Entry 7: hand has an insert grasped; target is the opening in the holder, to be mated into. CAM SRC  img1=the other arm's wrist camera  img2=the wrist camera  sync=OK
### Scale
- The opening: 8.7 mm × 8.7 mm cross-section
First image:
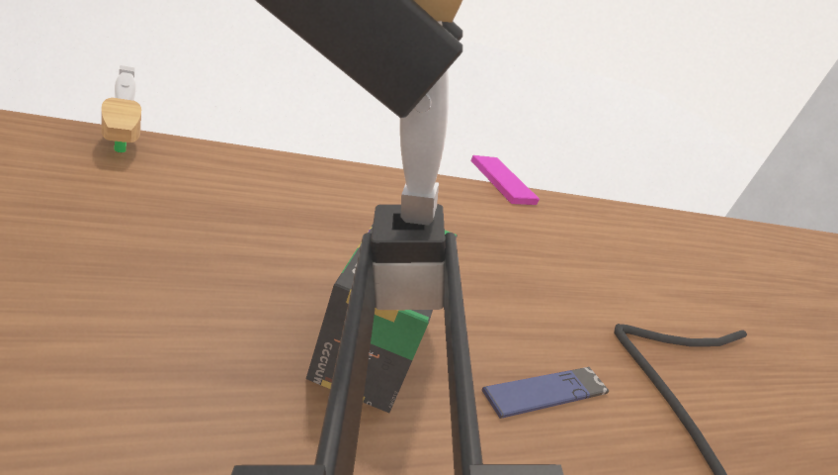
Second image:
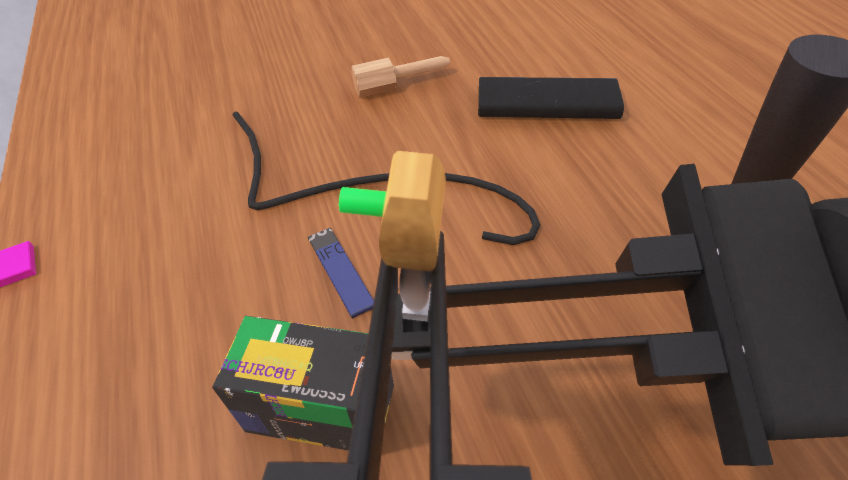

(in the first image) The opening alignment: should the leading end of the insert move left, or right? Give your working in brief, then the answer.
Leading end at [419, 217], opening at [408, 221]
Gap along the axis ≈ 1.6 mm
Pushed straight in, it lands at [419, 222]
Its miss has a component of 10.5 px right
Scale that way ≈ 3.68 px/mm
Offset = 10.5 / 3.68 = 2.9 mm
Final answer: left
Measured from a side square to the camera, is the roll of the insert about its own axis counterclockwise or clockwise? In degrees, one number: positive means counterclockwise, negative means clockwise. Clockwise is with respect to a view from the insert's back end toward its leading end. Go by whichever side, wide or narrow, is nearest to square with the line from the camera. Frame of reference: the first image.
-8
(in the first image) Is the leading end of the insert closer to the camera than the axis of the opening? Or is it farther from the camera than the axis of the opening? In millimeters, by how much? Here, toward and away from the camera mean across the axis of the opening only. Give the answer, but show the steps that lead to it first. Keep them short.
The first image: leading end at [419, 217], opening at [408, 221]
The second image: leading end at [416, 310], opening at [415, 319]
Let g be the gap along the axis, d the offset away from the first image's camera, and s the offset to the right in the first image
s ≈ 2.9 mm
In the first image it looks 0.9 mm out along the axis: 0.85 g + 0.53 d - 0.01 s = 0.9
In the second image it looks 0.8 mm across the axis (right is positive): -1.0 d + 0.01 s = 0.8
Solving: g = 1.6 mm, d = -0.8 mm
Final answer: closer, 0.8 mm
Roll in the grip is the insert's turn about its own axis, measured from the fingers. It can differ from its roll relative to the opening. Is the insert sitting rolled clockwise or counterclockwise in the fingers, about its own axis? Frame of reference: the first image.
clockwise
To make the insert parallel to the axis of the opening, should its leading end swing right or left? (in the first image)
right
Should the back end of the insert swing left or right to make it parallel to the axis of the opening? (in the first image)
left
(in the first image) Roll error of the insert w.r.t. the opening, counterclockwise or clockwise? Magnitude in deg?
clockwise, 9°
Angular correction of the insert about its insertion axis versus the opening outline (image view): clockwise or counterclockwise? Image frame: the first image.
counterclockwise
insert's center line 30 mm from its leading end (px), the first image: [424, 110]
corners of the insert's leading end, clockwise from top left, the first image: [409, 210], [432, 213], [428, 225], [405, 222]
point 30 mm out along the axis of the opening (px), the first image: [406, 115]
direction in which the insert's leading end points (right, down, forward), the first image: [-0.04, 0.83, 0.56]
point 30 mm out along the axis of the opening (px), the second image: [413, 295]
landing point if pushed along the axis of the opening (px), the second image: [416, 311]
